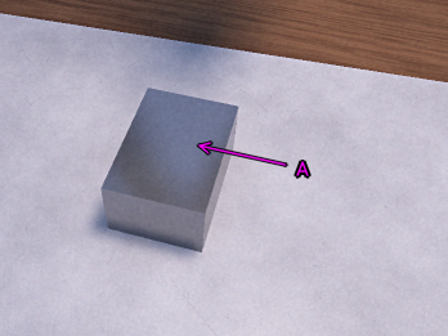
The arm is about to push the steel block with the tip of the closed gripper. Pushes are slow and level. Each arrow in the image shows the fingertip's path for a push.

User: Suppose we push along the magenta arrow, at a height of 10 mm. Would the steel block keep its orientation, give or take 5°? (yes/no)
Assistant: no
